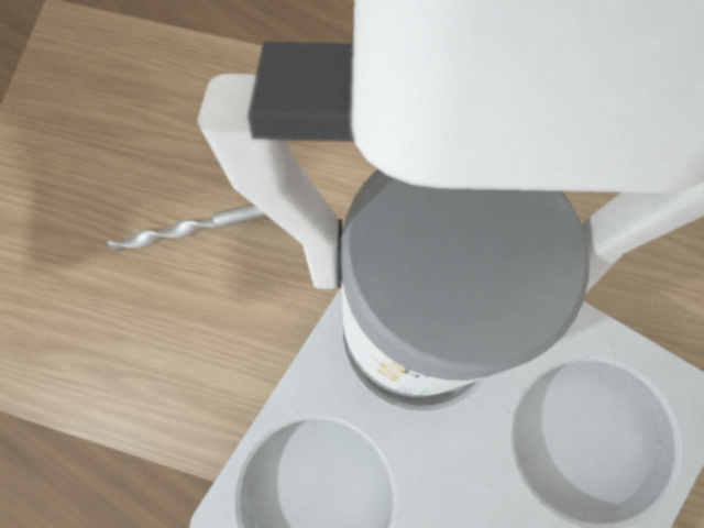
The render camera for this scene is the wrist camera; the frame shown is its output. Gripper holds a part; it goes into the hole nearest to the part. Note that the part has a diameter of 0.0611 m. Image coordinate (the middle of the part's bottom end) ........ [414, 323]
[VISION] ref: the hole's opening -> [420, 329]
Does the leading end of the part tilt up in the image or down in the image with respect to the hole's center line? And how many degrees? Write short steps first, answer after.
Leading end at [414, 323]
50 mm back along its center line: [434, 293]
If it were straight, that would be at [424, 314]
The difference has a component of 20.9 px up in the image
At about 3.03 px/mm, that's 20.9 / 3.03 = 6.9 mm
Its back end leans asin(6.9 / 50) = 8° that way, so its leading end points down in the image
Final answer: 8° down

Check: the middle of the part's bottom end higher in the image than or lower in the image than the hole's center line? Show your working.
Leading end at [414, 323], hole at [420, 329]
Gap along the axis ≈ 11.4 mm
Pushed straight in, it lands at [413, 324]
Its miss has a component of 5.2 px up in the image
Scale that way ≈ 2.24 px/mm
Offset = 5.2 / 2.24 = 2.3 mm
Final answer: Higher

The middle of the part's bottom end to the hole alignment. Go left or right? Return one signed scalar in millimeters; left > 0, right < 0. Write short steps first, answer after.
Leading end at [414, 323], hole at [420, 329]
Gap along the axis ≈ 11.4 mm
Pushed straight in, it lands at [413, 324]
Its miss has a component of 7.5 px left
Scale that way ≈ 2.23 px/mm
Offset = 7.5 / 2.23 = 3.4 mm
Final answer: -3.4

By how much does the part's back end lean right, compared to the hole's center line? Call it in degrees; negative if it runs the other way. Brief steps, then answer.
Leading end at [414, 323]
50 mm back along its center line: [434, 293]
If it were straight, that would be at [424, 314]
The difference has a component of 11.3 px right
At about 3.06 px/mm, that's 11.3 / 3.06 = 3.7 mm
Its back end leans asin(3.7 / 50) = 4° that way, so its leading end points left
Final answer: +4

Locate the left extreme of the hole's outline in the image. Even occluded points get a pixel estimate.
[347, 330]

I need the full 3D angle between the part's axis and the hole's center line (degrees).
9
